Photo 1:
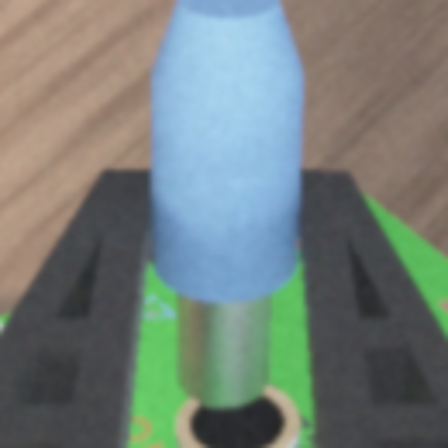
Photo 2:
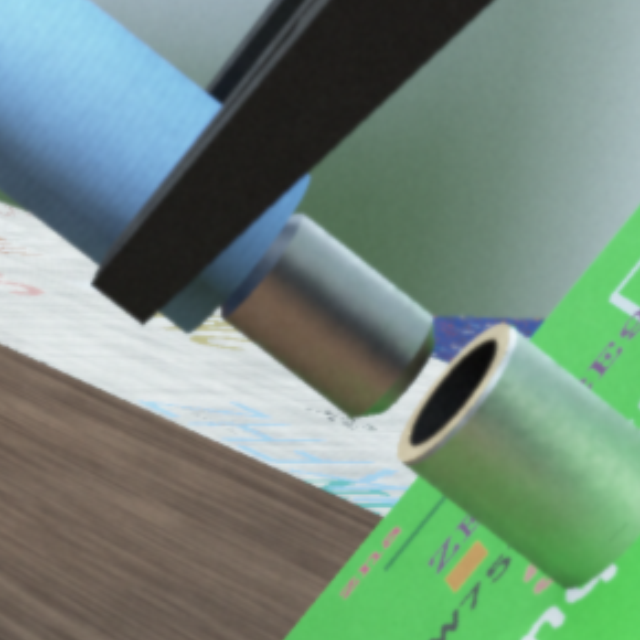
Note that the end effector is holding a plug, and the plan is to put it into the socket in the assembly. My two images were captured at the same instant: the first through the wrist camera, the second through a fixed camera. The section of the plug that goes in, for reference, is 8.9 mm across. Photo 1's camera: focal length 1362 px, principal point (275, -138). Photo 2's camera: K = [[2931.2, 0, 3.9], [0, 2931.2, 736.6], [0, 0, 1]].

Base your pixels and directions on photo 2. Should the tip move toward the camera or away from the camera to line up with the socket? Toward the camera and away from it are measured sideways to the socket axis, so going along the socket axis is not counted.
Away

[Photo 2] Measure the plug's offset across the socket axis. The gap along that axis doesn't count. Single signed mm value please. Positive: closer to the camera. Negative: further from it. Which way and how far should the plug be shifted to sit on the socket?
-1

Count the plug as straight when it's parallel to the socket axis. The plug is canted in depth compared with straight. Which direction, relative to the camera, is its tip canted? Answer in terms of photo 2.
Toward the camera

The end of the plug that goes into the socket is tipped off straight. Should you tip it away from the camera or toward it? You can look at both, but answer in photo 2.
away

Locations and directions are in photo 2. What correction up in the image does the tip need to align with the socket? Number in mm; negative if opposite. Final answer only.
+1

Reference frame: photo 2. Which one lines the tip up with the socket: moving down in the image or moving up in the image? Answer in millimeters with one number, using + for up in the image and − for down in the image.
+1

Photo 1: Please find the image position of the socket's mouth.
(237, 422)

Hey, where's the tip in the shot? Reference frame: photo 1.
(223, 387)

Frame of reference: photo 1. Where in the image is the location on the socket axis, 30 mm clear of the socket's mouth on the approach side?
(229, 144)

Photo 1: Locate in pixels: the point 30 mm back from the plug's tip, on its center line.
(226, 101)

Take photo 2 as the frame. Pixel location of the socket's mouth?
(453, 393)

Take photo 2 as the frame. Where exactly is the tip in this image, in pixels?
(405, 378)

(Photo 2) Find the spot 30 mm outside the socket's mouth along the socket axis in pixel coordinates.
(114, 125)

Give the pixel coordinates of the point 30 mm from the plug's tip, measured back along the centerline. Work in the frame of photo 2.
(60, 108)

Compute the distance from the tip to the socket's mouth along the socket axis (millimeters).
4 mm

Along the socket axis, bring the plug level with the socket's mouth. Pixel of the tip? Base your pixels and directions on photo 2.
(444, 409)

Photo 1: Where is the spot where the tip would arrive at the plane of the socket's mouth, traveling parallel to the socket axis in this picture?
(224, 418)
